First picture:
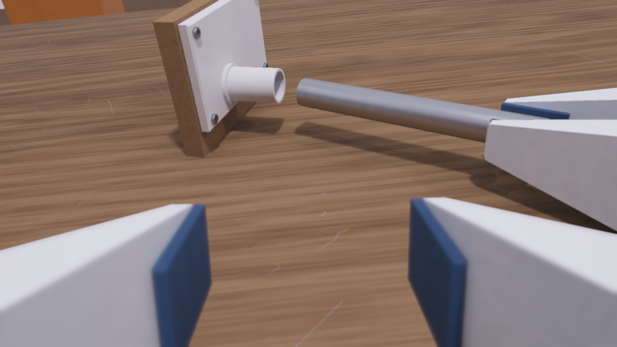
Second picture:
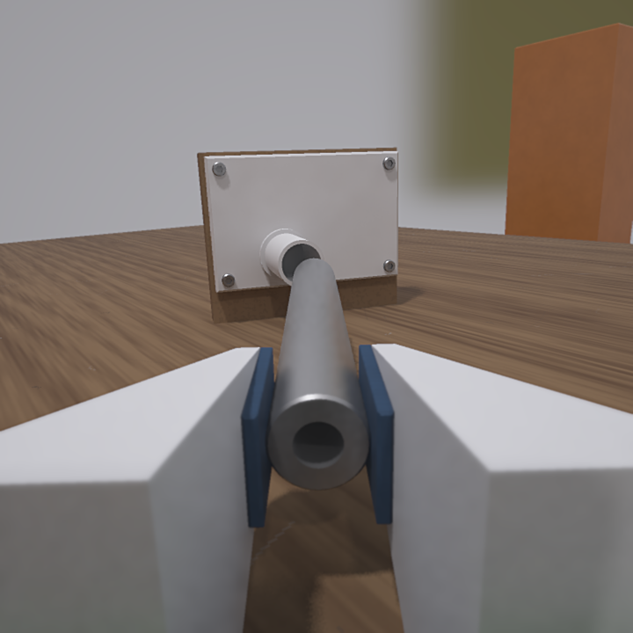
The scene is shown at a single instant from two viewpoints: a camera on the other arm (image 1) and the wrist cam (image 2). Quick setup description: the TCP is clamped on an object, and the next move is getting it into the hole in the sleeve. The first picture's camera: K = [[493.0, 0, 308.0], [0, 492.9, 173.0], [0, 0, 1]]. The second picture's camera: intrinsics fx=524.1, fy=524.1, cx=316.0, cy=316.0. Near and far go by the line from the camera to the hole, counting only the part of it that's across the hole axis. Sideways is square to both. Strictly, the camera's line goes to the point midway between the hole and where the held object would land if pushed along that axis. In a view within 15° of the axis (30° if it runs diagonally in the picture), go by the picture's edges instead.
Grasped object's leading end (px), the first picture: (304, 92)
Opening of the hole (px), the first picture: (279, 85)
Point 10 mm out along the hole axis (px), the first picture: (296, 86)
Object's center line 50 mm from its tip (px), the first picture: (384, 106)
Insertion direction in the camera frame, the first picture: [-0.95, -0.09, 0.29]
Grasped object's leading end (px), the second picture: (314, 278)
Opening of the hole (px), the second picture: (301, 264)
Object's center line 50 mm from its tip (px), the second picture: (314, 312)
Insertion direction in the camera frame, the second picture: [-0.28, -0.24, 0.93]
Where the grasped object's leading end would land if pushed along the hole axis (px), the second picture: (304, 272)
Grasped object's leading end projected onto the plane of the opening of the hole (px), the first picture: (280, 91)
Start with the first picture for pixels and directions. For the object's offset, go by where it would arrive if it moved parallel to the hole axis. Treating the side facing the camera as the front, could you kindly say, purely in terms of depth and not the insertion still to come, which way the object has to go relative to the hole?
Toward the front
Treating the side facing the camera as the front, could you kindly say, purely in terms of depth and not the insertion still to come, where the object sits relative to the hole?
Behind it
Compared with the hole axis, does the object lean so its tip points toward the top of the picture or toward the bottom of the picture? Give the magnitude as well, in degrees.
Up, 7 degrees
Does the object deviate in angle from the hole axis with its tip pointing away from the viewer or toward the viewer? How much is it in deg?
Away, 14 degrees
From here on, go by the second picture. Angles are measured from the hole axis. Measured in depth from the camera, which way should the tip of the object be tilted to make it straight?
Toward the camera
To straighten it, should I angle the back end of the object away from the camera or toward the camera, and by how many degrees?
Away from the camera, 13 degrees
